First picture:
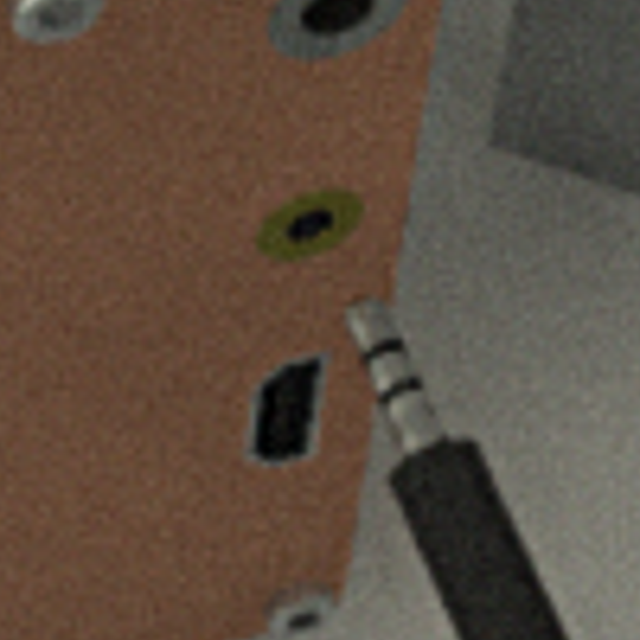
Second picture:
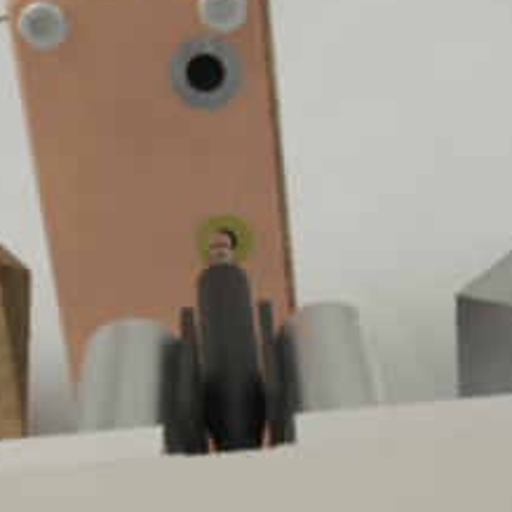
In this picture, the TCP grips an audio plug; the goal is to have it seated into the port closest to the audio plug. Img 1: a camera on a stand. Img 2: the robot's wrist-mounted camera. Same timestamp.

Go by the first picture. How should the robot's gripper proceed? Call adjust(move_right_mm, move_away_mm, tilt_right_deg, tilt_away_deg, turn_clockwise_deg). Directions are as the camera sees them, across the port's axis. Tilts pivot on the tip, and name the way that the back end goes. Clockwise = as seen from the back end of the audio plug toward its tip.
adjust(-1.1, 4.3, -1, -5, 0)
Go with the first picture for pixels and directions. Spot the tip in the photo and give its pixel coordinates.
[360, 305]
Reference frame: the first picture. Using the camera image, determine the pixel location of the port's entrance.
[310, 225]
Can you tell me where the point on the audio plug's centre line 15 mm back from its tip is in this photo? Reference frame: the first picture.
[438, 475]
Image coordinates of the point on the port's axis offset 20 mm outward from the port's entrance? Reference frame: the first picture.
[401, 432]
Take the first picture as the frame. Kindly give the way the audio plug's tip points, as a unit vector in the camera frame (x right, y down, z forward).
[-0.34, -0.74, 0.59]
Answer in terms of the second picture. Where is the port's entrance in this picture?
[224, 241]
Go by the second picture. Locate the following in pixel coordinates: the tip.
[218, 241]
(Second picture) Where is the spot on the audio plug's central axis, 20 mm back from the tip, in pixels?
[225, 307]
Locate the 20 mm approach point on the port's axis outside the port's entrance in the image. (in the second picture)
[223, 292]
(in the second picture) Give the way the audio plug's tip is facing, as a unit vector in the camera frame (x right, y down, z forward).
[-0.09, -0.46, 0.88]
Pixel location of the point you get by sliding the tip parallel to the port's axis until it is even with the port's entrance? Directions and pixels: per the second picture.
[219, 215]
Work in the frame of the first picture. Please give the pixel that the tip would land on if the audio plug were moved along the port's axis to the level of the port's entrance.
[310, 192]
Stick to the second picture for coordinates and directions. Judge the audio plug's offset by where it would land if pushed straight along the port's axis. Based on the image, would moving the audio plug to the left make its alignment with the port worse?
Yes
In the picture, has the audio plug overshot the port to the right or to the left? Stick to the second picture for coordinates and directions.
It has overshot to the left.
